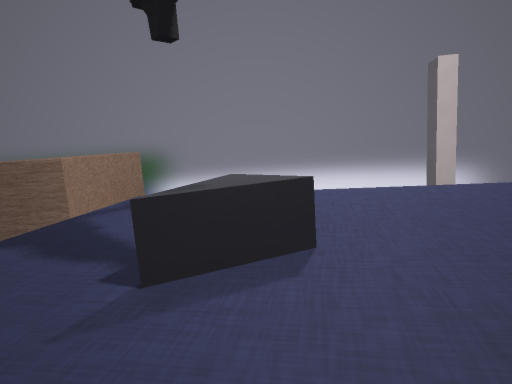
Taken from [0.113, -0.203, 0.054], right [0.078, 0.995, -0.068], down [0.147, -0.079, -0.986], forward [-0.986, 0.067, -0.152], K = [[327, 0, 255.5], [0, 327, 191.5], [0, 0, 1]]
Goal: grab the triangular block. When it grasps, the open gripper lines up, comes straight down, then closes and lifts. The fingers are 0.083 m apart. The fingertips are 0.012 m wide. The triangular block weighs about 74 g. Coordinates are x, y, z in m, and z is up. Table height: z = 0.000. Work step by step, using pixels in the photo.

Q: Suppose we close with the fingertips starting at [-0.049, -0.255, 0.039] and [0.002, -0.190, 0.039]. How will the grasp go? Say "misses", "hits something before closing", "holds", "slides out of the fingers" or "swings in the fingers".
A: Open fingertips: [125, 180] and [270, 183]
Their height above the table: 0.039 m
Way in: clear.
Between the pads: nothing. They close 0.004 m short of it.
Answer: misses
